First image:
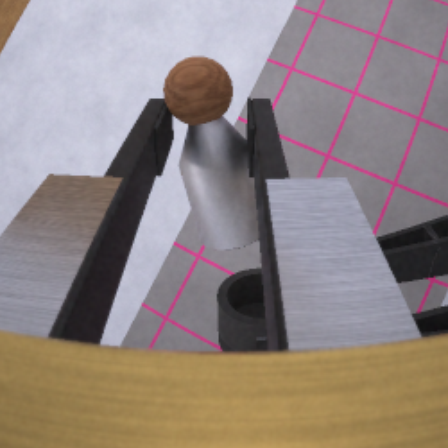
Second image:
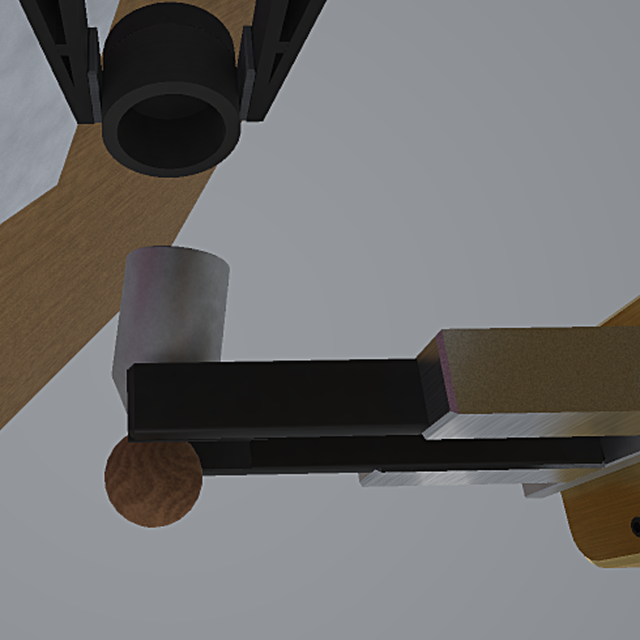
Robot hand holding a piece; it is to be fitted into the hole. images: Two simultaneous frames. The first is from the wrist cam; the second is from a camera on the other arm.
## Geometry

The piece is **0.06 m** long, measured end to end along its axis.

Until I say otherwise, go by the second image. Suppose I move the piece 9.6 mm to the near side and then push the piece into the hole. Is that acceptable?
No. Swing the piece's rear end 8° right and 14° to the near side, pivoting on its leading end. Then make that move, and slide it straight in.
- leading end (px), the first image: (236, 232)
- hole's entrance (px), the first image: (261, 294)
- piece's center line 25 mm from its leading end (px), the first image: (217, 164)
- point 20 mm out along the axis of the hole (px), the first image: (263, 252)
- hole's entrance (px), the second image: (171, 134)
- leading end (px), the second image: (178, 262)
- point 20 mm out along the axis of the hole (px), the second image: (173, 204)
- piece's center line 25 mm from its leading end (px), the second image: (166, 367)
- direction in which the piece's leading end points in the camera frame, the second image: [0.11, -0.98, 0.16]
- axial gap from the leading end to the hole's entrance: 29.4 mm
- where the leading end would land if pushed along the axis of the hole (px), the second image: (174, 160)
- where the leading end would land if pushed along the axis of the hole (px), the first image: (235, 296)
